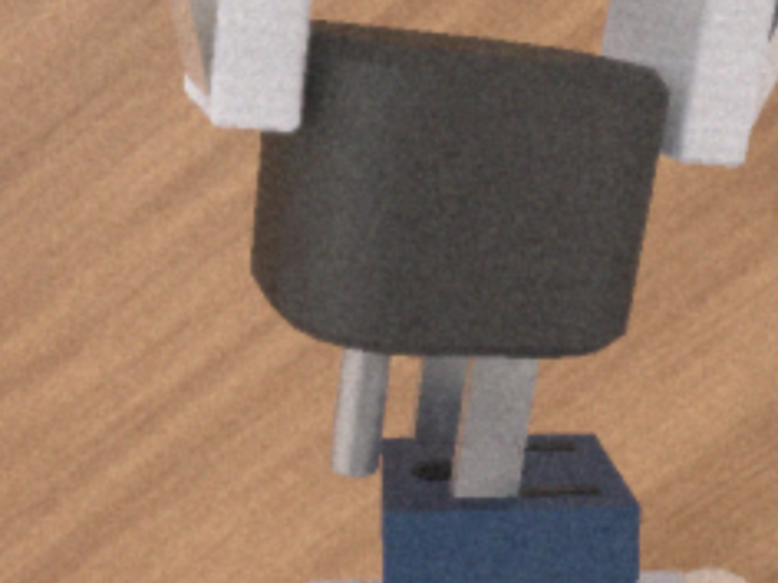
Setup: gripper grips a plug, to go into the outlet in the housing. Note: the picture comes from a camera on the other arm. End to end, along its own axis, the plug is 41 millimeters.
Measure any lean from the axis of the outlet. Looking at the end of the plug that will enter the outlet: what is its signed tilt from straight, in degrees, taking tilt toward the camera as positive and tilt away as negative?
-4°
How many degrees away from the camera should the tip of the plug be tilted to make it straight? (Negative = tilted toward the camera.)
-4°
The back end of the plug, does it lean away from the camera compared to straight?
No
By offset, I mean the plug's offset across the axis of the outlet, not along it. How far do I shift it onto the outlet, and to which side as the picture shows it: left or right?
9 mm to the right
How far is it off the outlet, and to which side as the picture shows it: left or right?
9 mm to the left
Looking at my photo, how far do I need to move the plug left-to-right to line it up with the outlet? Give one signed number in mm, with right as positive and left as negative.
+9 mm
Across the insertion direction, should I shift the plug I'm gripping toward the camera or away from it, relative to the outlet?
I should shift it away from the camera.
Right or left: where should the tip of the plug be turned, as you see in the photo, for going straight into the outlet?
right
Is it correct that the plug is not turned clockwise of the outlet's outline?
Yes
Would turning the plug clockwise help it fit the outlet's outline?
Yes.
